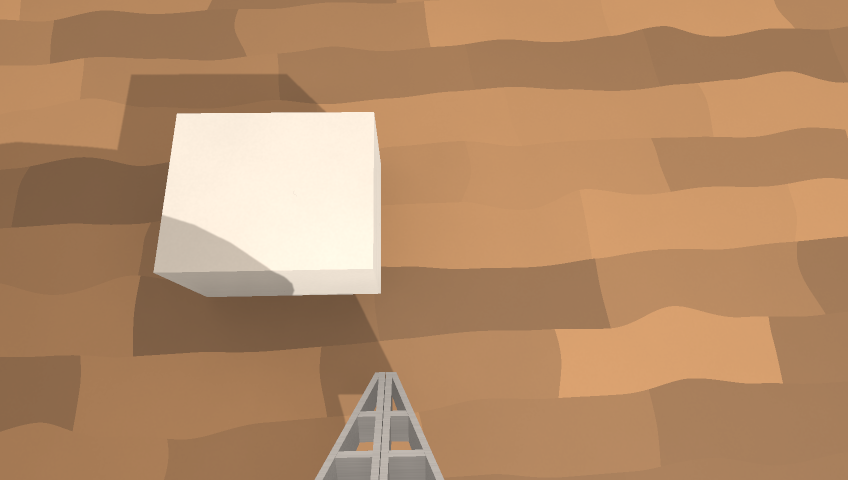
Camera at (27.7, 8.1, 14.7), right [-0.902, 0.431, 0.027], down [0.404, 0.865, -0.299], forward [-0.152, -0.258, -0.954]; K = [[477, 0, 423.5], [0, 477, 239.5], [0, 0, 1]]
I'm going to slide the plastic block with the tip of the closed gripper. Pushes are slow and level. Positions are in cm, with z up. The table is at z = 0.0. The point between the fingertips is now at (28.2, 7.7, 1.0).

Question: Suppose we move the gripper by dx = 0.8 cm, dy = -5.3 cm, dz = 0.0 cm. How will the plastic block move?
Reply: It slides along with almost no turn.

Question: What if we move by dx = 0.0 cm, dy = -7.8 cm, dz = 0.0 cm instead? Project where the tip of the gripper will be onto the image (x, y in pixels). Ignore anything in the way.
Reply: (285, 152)
